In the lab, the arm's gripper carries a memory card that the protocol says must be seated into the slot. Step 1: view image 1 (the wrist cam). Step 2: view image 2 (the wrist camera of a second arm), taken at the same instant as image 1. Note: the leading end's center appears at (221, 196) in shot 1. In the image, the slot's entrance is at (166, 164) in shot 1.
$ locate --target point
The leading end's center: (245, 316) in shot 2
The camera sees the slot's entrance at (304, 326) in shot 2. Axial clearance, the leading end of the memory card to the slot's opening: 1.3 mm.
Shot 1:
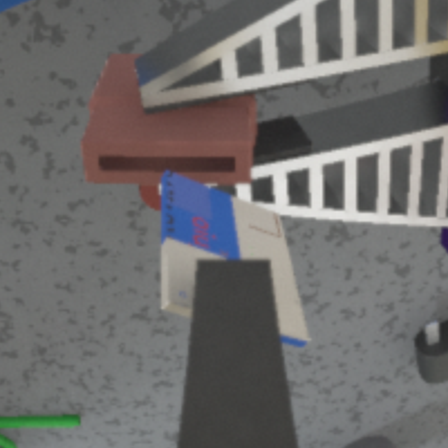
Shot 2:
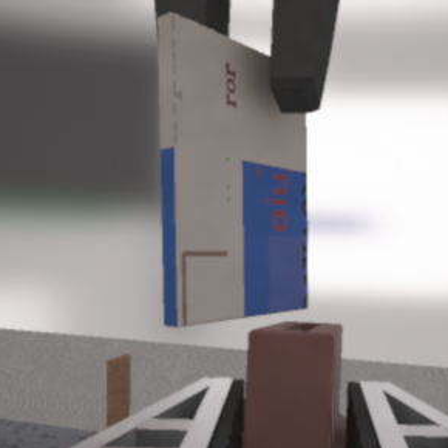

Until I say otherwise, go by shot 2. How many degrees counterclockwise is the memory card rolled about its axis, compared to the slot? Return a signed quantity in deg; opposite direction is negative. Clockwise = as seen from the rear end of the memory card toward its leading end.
-29
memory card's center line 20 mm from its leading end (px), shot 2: (243, 149)
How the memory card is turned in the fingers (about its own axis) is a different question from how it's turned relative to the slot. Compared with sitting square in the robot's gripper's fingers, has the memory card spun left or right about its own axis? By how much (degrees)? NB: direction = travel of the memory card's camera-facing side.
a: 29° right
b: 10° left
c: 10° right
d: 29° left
d
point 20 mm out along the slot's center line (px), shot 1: (155, 232)
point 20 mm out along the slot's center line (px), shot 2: (310, 181)
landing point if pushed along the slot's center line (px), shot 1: (221, 192)
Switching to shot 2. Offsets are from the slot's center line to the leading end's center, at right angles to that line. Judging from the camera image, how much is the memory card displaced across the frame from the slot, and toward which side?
7.6 mm toward the left
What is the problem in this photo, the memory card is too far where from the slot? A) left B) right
A
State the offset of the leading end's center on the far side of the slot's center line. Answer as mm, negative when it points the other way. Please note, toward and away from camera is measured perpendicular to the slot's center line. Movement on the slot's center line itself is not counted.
-9.2
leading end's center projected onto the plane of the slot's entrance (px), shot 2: (245, 327)
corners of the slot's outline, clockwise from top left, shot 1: (98, 155), (234, 157), (234, 172), (99, 170)
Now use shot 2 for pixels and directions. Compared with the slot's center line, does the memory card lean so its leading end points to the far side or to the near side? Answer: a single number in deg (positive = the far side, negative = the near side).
4
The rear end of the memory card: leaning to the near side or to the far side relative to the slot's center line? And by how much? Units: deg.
near side, 4°
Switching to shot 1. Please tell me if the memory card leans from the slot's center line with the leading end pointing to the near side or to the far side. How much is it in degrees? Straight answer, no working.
near side, 2°
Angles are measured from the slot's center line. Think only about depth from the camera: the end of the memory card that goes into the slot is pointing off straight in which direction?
Toward the camera
